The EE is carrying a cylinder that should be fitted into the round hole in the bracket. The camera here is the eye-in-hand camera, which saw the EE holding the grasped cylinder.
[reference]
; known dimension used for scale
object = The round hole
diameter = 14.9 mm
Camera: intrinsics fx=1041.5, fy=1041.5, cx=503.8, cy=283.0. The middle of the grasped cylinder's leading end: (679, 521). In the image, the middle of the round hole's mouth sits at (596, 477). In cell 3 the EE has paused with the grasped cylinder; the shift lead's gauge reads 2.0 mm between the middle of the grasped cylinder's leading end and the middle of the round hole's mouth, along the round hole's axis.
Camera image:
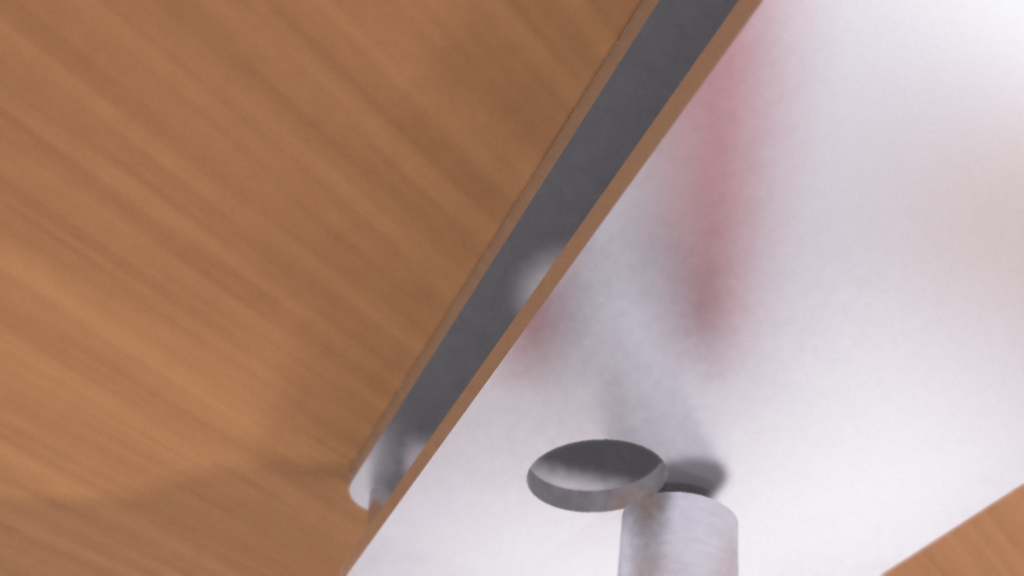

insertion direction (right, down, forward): [-0.01, -0.75, 0.66]
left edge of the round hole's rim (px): (527, 483)

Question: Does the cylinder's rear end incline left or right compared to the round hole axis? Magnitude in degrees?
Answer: left, 9°
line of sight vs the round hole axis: 59°

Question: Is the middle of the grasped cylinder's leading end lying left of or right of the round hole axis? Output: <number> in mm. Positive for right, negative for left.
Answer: +8.3

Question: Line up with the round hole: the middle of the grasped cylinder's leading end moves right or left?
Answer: left
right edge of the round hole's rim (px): (667, 471)

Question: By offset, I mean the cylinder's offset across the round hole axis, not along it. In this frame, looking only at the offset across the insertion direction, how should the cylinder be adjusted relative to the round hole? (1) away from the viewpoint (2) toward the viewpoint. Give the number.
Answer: 2
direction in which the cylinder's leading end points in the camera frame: [0.14, -0.75, 0.65]
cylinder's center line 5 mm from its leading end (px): (678, 564)
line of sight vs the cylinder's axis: 61°
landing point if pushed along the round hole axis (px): (677, 505)
